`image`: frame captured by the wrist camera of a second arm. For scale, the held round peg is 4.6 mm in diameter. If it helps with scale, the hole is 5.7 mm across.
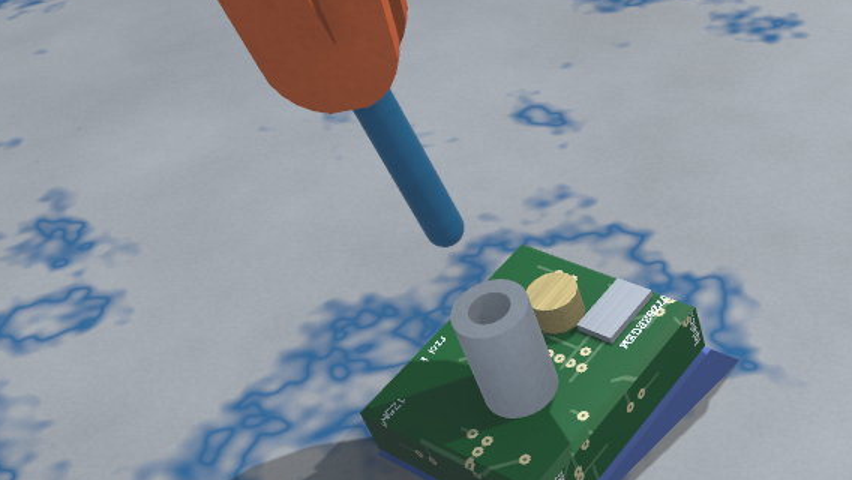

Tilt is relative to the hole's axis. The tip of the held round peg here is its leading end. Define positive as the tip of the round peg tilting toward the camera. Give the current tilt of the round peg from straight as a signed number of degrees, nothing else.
2

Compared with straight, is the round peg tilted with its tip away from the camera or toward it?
It's tilted with its tip toward the camera.

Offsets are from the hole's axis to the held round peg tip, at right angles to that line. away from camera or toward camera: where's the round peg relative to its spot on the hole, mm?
toward camera, 7.3 mm

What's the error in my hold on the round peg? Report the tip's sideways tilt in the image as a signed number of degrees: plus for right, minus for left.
6°
